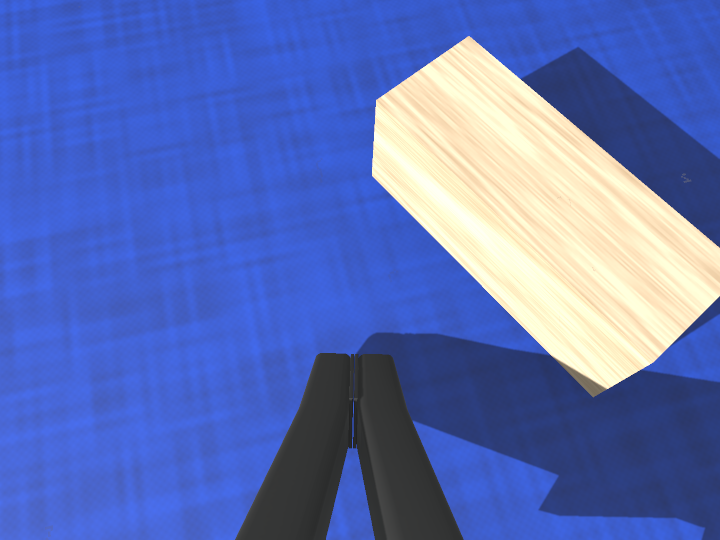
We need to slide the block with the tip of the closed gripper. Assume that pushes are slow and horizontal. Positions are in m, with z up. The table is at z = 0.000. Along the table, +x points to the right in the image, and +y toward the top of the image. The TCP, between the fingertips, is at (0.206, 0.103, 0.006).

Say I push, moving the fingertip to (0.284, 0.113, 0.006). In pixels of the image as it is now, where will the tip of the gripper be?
(686, 336)

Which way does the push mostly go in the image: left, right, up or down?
right

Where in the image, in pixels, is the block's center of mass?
(530, 215)

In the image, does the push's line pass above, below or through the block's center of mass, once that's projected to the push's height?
Below it

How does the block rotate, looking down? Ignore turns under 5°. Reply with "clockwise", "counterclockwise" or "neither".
counterclockwise

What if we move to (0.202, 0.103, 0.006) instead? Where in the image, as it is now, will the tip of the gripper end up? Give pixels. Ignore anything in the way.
(334, 377)

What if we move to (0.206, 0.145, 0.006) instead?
(354, 212)
